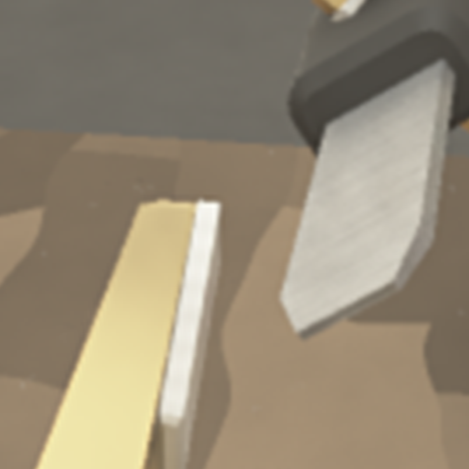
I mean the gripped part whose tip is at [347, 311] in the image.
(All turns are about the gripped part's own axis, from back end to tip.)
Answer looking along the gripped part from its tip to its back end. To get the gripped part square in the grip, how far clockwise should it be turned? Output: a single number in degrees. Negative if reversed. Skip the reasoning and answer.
-16.8

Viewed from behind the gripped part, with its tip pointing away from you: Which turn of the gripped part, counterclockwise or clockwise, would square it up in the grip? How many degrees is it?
Clockwise, 16.8°

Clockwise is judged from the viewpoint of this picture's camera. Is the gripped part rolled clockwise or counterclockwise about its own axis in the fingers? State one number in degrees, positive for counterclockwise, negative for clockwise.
-16.8

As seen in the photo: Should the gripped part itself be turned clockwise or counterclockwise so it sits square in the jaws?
Counterclockwise
